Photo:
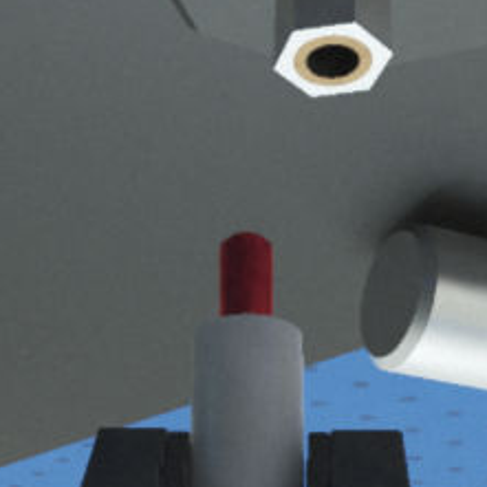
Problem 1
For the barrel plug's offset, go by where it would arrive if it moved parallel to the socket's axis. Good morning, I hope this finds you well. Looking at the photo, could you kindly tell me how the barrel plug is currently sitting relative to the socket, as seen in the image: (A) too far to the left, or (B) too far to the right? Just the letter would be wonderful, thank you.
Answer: A
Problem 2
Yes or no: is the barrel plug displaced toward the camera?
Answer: Yes
